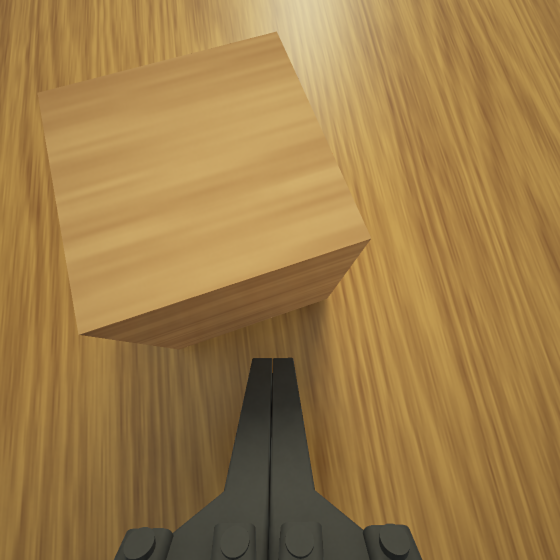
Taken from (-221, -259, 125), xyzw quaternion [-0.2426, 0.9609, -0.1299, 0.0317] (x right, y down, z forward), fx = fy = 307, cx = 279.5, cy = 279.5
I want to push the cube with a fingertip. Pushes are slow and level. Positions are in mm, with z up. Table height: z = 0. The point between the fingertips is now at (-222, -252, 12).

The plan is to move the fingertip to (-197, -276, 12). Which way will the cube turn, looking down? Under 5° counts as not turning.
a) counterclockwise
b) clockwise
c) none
c

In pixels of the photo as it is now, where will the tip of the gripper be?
(244, 291)

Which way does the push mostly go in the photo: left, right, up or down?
up

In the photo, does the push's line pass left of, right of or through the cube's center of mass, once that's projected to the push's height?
Through it

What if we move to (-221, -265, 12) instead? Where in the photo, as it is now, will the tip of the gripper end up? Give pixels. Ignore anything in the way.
(286, 347)

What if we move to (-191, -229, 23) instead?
(147, 404)
